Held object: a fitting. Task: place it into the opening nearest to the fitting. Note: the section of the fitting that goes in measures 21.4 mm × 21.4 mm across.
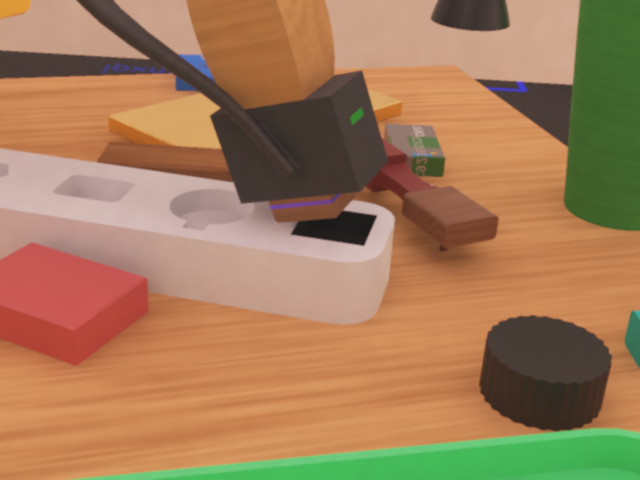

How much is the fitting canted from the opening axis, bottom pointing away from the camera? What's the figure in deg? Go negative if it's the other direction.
-3

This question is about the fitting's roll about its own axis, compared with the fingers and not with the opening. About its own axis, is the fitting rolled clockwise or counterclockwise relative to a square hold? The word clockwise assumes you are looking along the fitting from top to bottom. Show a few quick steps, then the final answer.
Across its bottom, its midline runs from (293, 208) to (350, 202)
Square in the fingers, that would run from (295, 206) to (348, 204)
So it's rolled about 5° counterclockwise
=> counterclockwise

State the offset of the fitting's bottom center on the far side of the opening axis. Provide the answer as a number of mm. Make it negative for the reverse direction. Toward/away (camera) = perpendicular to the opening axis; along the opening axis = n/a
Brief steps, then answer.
Bottom at (321, 205), opening at (335, 224)
Gap along the axis ≈ 5.8 mm
Pushed straight in, it lands at (320, 222)
Its miss has a component of 1.4 px farther from the camera
Scale that way ≈ 1.4 px/mm
Offset = 1.4 / 1.4 = 1.0 mm
=> 1.0

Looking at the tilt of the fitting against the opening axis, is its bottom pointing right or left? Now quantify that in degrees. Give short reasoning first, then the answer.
Bottom at (321, 205)
50 mm back along its center line: (271, 49)
If it were straight, that would be at (331, 45)
The difference has a component of 60.3 px left
At about 3.5 px/mm, that's 60.3 / 3.5 = 17.2 mm
Its top leans asin(17.2 / 50) = 20° that way, so its bottom points right
=> right, 20 degrees

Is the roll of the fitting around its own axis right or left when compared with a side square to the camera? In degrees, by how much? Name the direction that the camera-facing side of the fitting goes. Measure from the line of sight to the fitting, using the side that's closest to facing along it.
left, 33 degrees

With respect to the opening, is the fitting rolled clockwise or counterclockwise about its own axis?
clockwise

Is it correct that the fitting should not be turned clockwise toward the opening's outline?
Yes

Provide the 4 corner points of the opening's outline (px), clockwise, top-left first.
(308, 204), (377, 215), (364, 246), (290, 234)

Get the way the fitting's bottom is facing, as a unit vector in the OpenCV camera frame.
[0.29, 0.88, 0.37]
